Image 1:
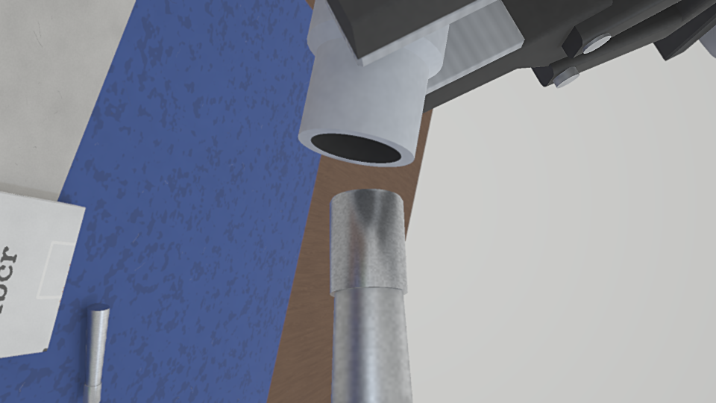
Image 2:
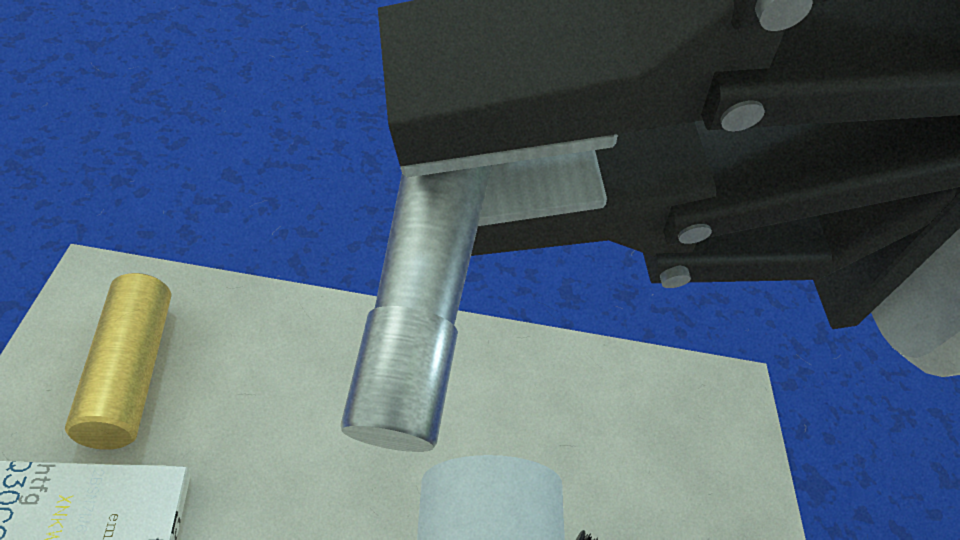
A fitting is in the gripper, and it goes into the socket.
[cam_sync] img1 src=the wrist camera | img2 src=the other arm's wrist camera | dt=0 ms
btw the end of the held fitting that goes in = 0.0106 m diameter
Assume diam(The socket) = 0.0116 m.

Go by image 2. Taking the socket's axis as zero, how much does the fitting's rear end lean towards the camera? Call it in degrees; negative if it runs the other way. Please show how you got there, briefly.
Tip at (387, 439)
30 mm back along its center line: (439, 203)
If it were straight, that would be at (411, 230)
The difference has a component of 35.1 px nearer to the camera
At about 5.22 px/mm, that's 35.1 / 5.22 = 6.7 mm
Its rear end leans asin(6.7 / 30) = 13° that way, so its tip points further from the camera
=> 13

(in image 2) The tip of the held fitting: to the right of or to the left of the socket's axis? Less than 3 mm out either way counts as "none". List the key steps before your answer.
Tip at (387, 439), socket at (491, 484)
Gap along the axis ≈ 4.2 mm
Pushed straight in, it lands at (383, 476)
Its miss has a component of 108.7 px to the left
Scale that way ≈ 9.56 px/mm
Offset = 108.7 / 9.56 = 11.4 mm
=> Left

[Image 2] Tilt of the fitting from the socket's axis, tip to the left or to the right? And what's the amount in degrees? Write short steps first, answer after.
Tip at (387, 439)
30 mm back along its center line: (439, 203)
If it were straight, that would be at (411, 230)
The difference has a component of 27.6 px to the right
At about 7.75 px/mm, that's 27.6 / 7.75 = 3.6 mm
Its rear end leans asin(3.6 / 30) = 7° that way, so its tip points to the left
=> 7 deg left

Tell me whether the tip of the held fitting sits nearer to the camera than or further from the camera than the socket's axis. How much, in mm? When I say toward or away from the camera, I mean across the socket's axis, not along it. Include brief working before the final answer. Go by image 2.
Image 2: tip at (387, 439), socket at (491, 484)
Image 1: tip at (366, 200), socket at (355, 149)
Let g be the gap along the axis, d the offset away from image 2's camera, and s the offset to the right in image 2
s ≈ -11.4 mm
In image 2 it looks 4.4 mm out along the axis: 0.93 g - 0.37 d - 0.03 s = 4.4
In image 1 it looks 2.9 mm across the axis (right is positive): -0.98 d - 0.21 s = 2.9
Solving: g = 4.2 mm, d = -0.5 mm
=> 0.5 mm nearer

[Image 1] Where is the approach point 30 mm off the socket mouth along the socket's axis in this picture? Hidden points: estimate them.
(308, 395)

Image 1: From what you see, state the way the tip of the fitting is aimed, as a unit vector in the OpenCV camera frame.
[-0.02, -0.95, 0.32]

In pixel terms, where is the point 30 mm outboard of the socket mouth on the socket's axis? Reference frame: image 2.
(496, 263)

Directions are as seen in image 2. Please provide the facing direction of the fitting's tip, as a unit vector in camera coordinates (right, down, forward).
[-0.16, 0.89, -0.43]

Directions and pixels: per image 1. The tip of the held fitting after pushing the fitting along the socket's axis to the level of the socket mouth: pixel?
(371, 173)

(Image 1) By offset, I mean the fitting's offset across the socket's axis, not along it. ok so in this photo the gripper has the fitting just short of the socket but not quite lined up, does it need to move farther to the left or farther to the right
farther to the left

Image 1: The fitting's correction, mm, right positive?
-2.7 mm

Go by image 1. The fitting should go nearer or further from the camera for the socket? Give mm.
Nearer, 11.1 mm.

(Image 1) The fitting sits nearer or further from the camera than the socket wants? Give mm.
Further, 11.1 mm.
